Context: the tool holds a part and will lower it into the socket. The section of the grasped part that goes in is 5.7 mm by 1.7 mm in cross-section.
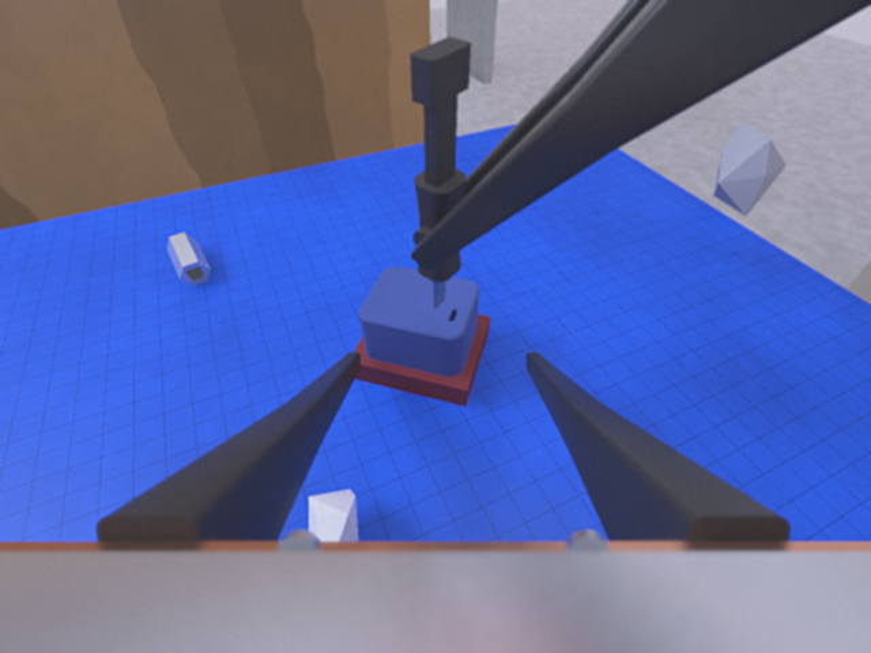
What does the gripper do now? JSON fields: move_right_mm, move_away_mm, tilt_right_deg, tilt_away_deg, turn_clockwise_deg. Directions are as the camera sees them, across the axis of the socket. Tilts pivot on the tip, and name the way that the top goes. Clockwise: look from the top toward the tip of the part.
{"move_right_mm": 5.1, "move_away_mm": 3.8, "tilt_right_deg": -1, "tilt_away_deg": 2, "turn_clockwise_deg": -20}
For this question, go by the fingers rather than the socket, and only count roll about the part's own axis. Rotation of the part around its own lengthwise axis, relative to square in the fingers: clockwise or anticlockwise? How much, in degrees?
Unclear from this view: somewhere between 41.0° clockwise and 12.0° clockwise. A closer look or another angle would help.
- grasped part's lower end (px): (439, 303)
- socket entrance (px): (453, 315)
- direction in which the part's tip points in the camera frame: [-0.01, 0.65, 0.76]
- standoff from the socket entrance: 9.5 mm
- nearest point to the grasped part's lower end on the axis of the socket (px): (453, 296)
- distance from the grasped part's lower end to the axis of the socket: 6.4 mm
